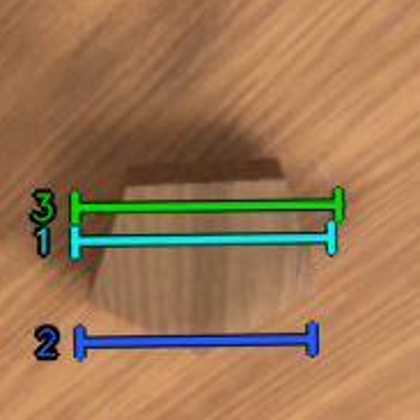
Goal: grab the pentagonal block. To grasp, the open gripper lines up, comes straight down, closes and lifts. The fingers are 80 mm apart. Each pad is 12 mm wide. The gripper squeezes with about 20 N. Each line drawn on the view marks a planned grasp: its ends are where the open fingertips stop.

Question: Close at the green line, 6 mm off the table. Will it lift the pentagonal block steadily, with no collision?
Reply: Yes
